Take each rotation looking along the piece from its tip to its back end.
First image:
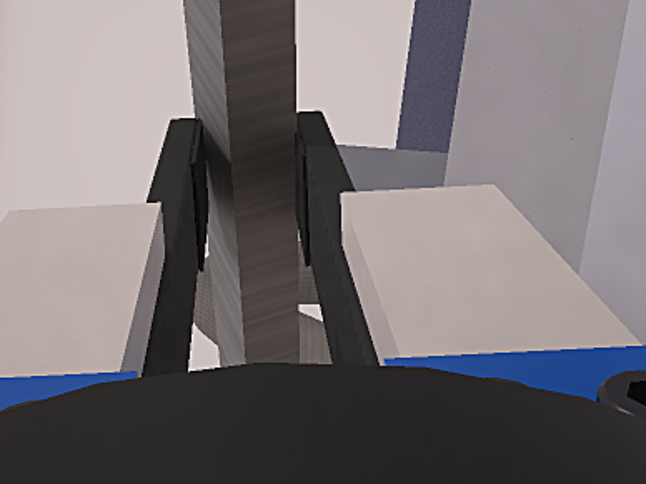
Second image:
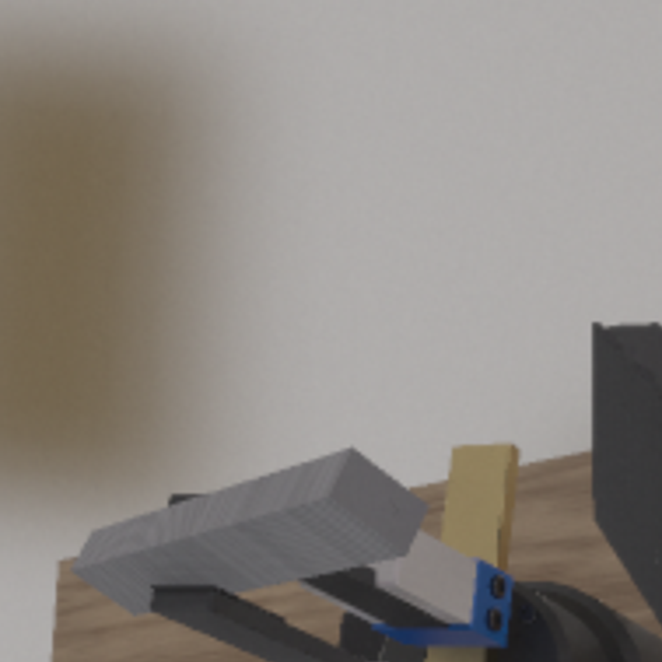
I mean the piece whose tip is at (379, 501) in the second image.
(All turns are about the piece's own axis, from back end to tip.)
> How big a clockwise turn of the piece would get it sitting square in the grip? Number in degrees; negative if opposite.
-19
